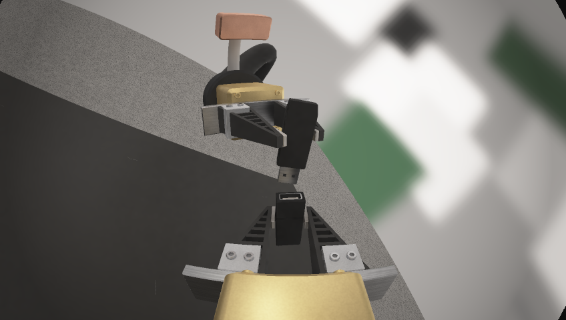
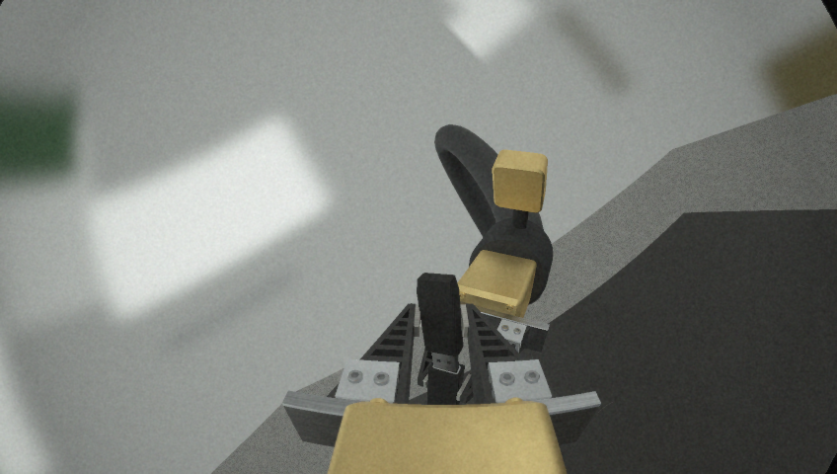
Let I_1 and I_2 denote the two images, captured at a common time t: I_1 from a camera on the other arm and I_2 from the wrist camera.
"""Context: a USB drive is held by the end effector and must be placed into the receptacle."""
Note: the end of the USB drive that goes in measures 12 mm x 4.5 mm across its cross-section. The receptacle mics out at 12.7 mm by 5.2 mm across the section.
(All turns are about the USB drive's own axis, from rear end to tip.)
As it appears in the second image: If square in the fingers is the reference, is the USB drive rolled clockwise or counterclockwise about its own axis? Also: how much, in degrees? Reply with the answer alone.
clockwise, 24°
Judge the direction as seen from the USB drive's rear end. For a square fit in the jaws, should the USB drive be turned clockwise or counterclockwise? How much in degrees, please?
counterclockwise, 24°
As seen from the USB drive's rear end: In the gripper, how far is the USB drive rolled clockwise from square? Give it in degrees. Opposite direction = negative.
24
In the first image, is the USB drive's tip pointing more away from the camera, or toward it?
away
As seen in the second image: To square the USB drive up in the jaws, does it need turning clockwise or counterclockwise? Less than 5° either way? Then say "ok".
counterclockwise
